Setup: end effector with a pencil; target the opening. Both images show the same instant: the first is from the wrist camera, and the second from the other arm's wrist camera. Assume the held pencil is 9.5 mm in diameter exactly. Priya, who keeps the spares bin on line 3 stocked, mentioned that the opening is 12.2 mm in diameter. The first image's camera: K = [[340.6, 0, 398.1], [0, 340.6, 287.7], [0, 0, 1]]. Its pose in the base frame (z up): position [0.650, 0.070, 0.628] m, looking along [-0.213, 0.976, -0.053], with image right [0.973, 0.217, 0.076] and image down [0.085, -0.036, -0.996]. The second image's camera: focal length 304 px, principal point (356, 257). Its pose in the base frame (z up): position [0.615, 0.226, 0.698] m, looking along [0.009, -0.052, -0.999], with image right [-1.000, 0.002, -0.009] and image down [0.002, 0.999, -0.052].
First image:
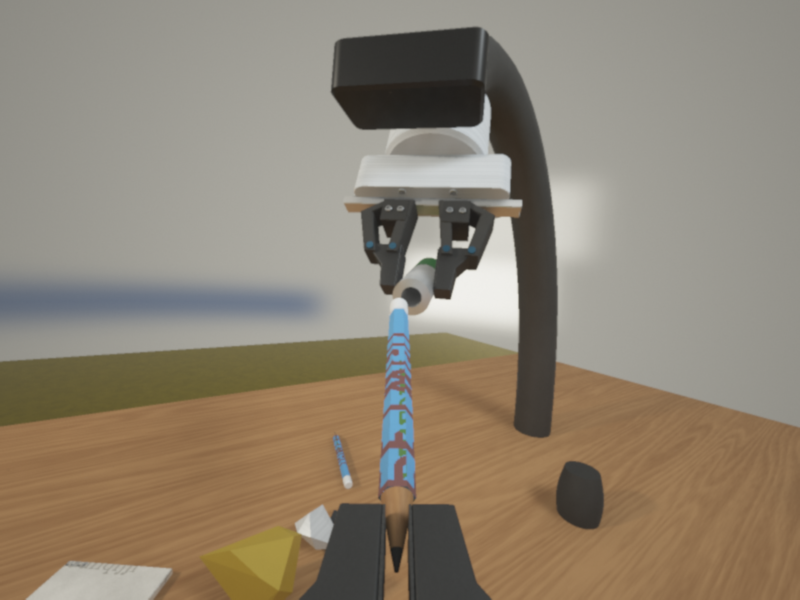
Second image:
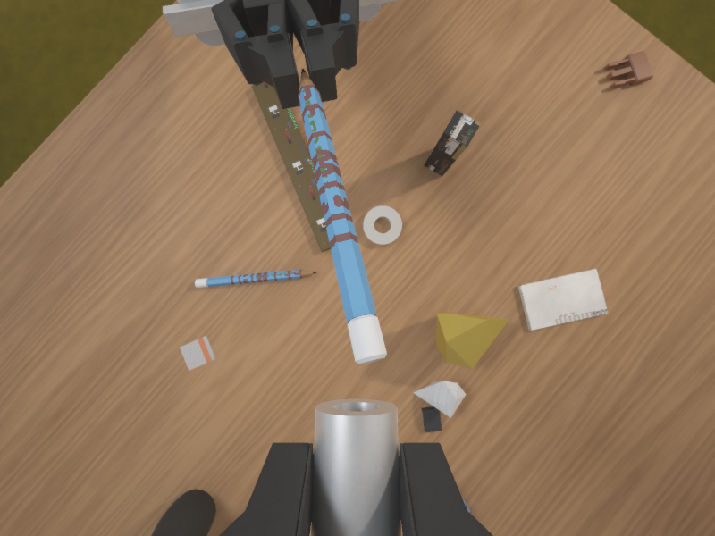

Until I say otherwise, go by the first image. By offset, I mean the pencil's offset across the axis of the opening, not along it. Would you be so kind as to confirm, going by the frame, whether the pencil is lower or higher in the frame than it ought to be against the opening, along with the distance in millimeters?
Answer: Lower, 2 mm

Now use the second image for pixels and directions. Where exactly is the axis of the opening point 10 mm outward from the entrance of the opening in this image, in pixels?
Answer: (356, 367)

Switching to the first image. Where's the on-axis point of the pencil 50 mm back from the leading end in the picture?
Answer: (398, 357)

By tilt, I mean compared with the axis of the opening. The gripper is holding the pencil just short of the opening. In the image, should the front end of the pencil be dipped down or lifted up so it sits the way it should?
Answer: down

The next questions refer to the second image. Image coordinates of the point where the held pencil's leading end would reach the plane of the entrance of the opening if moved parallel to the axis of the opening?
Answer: (372, 405)

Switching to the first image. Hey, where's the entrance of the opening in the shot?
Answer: (411, 297)

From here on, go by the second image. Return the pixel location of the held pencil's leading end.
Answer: (372, 361)

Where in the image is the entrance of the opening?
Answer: (356, 406)

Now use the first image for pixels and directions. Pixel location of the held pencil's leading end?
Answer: (398, 305)

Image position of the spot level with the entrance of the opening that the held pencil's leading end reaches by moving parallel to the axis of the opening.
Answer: (403, 299)

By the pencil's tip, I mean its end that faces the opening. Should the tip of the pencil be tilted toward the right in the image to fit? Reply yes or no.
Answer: yes

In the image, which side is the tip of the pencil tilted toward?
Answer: Left
